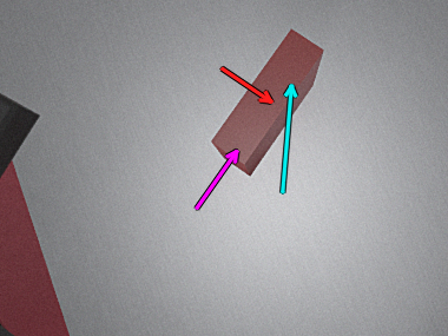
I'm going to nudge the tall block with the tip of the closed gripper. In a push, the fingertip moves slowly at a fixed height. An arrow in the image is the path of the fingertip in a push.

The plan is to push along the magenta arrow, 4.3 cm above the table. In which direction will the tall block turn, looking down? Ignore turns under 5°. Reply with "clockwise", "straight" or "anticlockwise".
straight

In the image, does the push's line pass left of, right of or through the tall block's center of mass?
Through it

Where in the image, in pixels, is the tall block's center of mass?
(268, 109)

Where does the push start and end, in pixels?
From (196, 208) to (236, 151)
